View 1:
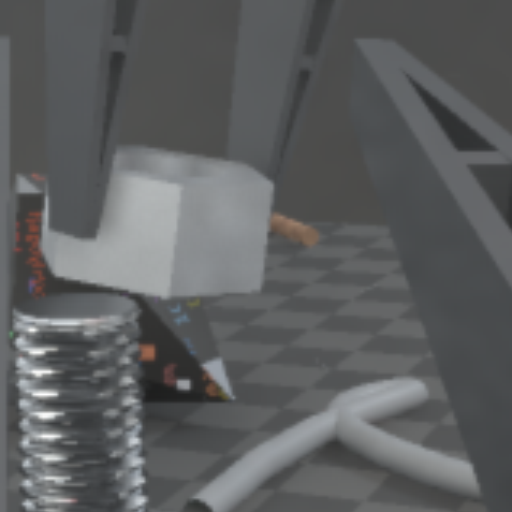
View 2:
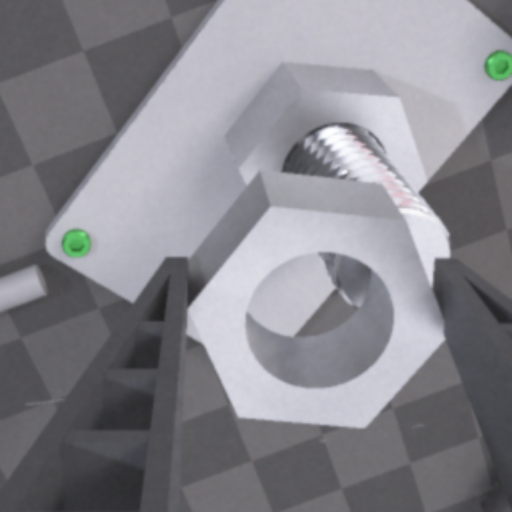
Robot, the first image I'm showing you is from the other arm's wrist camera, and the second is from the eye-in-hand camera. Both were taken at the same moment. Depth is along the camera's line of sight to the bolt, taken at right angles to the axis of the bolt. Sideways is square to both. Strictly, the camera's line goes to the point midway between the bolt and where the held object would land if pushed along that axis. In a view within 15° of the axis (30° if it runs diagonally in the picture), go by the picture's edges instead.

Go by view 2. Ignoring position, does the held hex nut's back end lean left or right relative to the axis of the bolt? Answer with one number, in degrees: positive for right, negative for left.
-2
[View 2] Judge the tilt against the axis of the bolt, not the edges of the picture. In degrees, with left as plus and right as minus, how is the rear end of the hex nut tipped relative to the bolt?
+2°
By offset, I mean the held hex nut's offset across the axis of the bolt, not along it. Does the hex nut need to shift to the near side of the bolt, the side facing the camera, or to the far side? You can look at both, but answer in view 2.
far
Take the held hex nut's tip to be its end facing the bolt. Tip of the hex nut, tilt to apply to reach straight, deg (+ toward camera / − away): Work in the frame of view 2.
8°
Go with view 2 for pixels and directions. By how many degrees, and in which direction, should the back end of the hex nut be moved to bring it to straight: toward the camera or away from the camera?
8°, away from the camera
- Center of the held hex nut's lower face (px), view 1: x=147, y=271
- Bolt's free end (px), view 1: x=75, y=306
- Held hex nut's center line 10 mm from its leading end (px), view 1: x=154, y=208
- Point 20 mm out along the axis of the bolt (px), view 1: x=69, y=175
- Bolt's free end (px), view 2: x=394, y=265
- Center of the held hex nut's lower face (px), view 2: x=304, y=275
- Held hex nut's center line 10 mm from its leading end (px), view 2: x=312, y=301
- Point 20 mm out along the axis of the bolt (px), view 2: x=437, y=330
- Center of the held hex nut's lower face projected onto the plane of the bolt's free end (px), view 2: x=300, y=267
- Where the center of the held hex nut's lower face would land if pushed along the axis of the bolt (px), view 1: x=148, y=288
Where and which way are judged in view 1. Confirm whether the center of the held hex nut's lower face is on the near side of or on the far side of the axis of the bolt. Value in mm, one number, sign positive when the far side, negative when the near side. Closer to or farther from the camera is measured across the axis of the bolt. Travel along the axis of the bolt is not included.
10.4
